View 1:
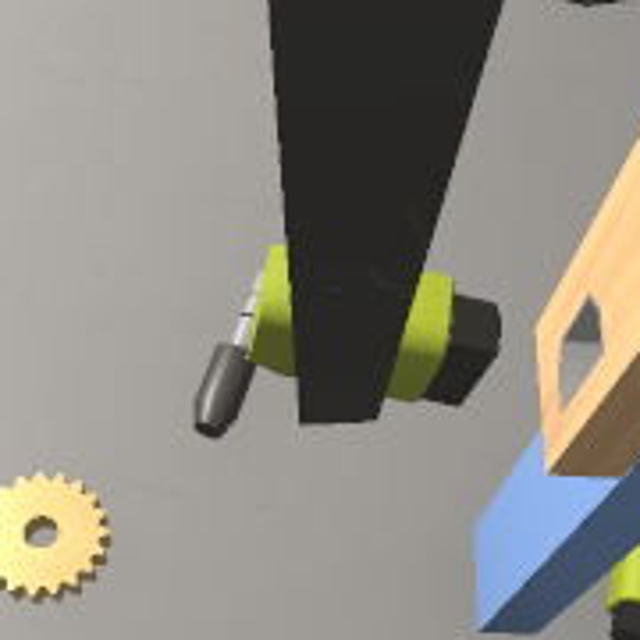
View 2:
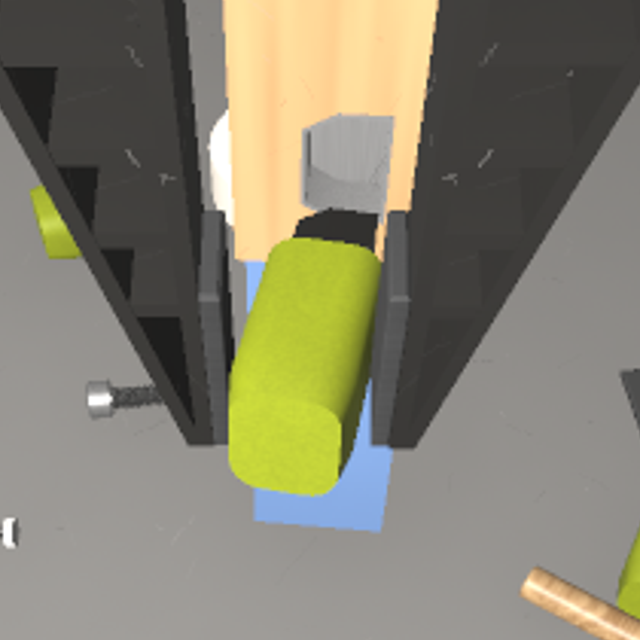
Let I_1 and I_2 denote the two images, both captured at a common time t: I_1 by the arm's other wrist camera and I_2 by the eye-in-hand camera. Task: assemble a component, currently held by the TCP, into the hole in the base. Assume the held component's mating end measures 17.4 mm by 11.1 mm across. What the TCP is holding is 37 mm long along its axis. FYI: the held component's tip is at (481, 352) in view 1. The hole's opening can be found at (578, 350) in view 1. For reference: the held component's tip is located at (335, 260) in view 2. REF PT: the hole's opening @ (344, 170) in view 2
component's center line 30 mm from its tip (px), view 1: (301, 313)
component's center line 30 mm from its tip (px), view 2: (294, 408)
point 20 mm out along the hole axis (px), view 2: (333, 271)
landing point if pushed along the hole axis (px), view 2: (343, 185)
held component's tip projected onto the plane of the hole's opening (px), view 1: (572, 358)

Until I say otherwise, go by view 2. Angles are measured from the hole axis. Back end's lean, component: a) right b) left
b

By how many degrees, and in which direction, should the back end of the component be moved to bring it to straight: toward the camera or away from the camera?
6°, away from the camera

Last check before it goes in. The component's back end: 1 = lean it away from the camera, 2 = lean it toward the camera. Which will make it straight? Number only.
1

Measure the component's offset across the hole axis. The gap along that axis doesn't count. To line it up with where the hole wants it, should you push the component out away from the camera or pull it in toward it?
Pull in

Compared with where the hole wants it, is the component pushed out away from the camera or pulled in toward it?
Pushed out

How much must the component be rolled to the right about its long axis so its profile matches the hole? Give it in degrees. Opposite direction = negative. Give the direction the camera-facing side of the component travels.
0

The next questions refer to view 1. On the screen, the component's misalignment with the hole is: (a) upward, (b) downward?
(b) downward

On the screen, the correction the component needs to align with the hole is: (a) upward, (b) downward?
(a) upward
